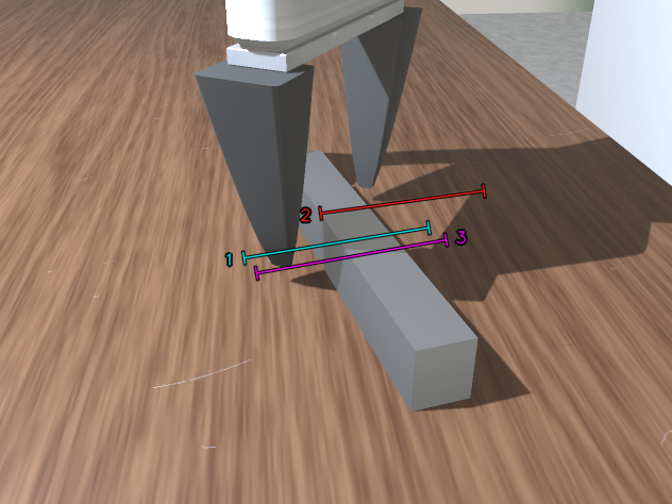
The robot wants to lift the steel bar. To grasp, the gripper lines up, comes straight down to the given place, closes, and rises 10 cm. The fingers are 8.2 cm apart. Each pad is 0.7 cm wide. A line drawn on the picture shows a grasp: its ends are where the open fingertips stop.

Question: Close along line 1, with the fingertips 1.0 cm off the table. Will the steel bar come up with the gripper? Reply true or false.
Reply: true
